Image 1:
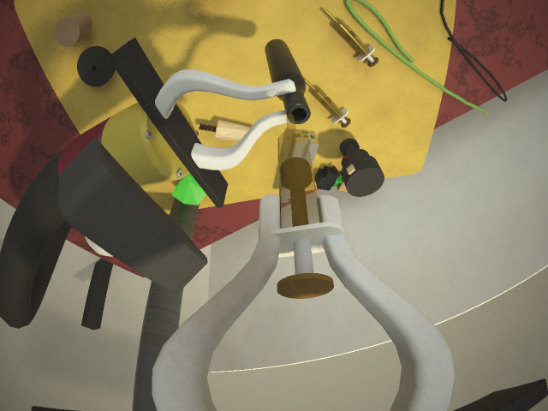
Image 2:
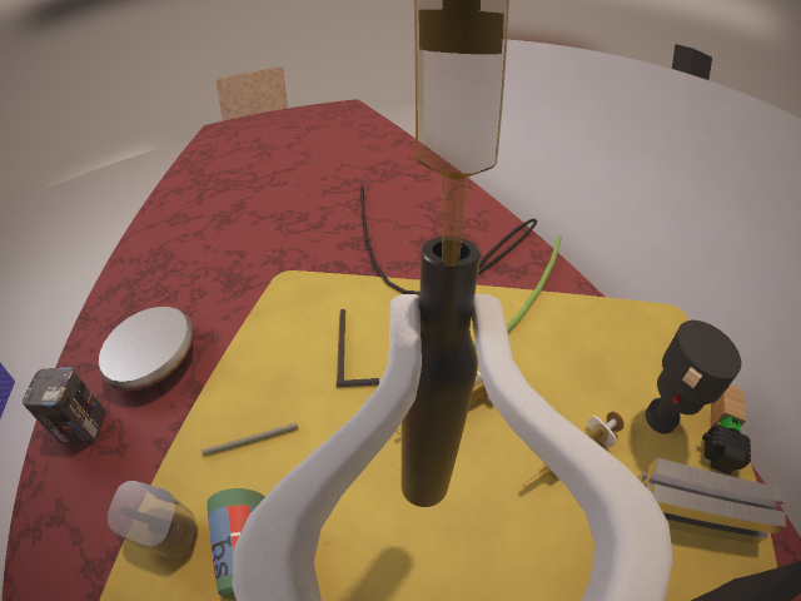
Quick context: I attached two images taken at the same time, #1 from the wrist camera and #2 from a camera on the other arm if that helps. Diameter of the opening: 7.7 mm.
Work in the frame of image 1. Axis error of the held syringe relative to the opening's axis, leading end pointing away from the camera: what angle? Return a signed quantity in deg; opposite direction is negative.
1.4

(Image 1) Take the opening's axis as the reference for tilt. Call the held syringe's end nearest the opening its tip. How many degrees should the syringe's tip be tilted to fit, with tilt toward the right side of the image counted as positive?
-4.4°

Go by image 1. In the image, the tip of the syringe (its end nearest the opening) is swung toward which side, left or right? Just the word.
right

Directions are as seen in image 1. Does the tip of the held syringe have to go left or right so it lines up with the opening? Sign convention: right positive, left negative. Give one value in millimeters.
5

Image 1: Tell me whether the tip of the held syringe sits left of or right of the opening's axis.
Left
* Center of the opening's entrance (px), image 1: (298, 114)
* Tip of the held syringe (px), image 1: (289, 116)
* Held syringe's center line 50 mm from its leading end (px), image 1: (297, 190)
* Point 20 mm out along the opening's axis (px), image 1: (306, 137)
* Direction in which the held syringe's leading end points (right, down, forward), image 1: [-0.01, -0.77, 0.63]
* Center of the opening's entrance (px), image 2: (451, 250)
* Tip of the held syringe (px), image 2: (450, 261)
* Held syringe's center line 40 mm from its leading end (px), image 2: (460, 41)
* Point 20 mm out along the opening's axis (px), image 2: (458, 154)
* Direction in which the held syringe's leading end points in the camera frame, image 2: [0.03, 0.73, 0.69]
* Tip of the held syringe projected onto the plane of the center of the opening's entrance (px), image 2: (450, 262)
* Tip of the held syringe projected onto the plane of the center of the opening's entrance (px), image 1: (289, 116)
